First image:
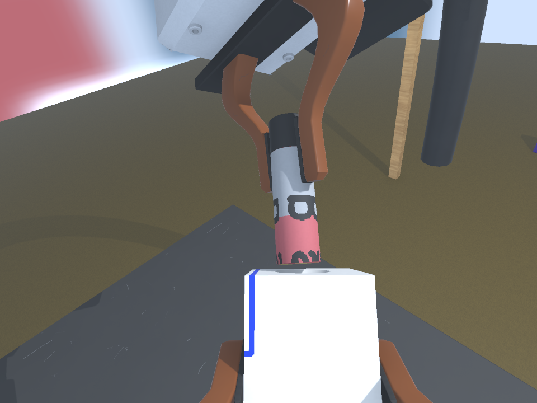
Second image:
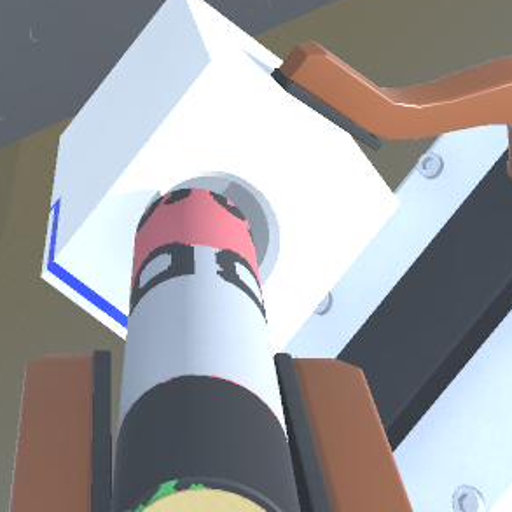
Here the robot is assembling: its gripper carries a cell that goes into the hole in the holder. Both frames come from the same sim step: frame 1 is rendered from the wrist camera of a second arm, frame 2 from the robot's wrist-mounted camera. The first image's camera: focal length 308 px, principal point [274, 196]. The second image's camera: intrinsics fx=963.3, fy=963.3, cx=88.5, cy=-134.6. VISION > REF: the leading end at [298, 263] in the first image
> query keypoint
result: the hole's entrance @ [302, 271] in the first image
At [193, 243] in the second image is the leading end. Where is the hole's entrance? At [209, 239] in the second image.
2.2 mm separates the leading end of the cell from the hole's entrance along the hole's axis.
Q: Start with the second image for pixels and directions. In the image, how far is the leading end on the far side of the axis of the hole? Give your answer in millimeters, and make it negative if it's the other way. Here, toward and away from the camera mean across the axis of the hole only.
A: -0.9
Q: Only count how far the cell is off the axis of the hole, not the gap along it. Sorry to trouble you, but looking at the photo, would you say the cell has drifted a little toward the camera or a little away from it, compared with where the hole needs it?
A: toward
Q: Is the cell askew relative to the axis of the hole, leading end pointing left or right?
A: Right
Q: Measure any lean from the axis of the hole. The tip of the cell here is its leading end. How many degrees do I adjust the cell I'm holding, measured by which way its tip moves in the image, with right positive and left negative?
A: -4°
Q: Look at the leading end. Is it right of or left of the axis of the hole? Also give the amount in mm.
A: Left, 2.0 mm
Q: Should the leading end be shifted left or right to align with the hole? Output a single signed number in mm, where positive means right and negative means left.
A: +2.0
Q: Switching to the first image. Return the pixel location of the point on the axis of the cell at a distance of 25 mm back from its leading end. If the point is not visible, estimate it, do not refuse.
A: [293, 189]
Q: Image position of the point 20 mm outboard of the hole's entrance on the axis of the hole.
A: [300, 208]
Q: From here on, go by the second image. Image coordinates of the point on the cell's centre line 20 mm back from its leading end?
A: [197, 336]
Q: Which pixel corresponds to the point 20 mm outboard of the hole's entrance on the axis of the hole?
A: [229, 327]
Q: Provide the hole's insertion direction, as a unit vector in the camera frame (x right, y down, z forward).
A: [0.02, -0.07, 1.00]
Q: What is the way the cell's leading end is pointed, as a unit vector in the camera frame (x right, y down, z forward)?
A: [0.09, -0.08, 0.99]
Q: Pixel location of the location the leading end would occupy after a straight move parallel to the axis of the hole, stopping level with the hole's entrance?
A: [192, 235]
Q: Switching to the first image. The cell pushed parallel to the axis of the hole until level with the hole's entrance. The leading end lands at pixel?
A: [298, 270]
